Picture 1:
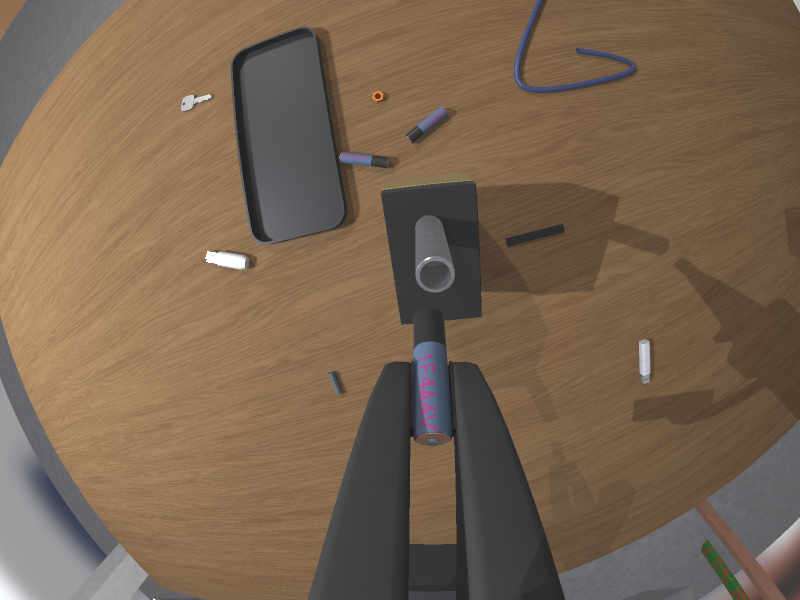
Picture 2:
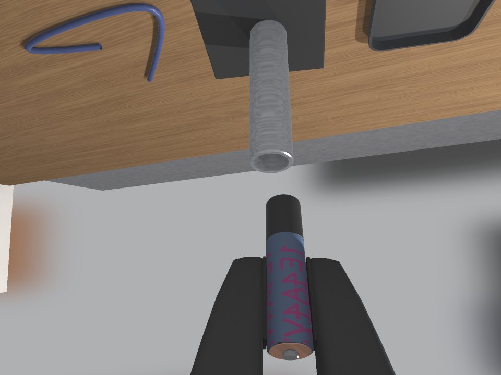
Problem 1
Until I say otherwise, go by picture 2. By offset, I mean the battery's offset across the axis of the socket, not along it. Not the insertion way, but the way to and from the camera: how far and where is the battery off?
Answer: 7.0 mm too close to the camera

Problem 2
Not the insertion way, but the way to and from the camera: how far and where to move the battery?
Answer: 7.0 mm farther from the camera

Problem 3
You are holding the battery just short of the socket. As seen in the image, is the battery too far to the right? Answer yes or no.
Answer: Yes

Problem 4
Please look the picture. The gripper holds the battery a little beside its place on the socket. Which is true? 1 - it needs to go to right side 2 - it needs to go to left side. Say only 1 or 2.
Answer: 2

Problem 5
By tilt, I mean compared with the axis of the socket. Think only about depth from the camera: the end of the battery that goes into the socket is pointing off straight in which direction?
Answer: Away from the camera

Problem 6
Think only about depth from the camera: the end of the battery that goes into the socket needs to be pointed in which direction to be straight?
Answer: Toward the camera
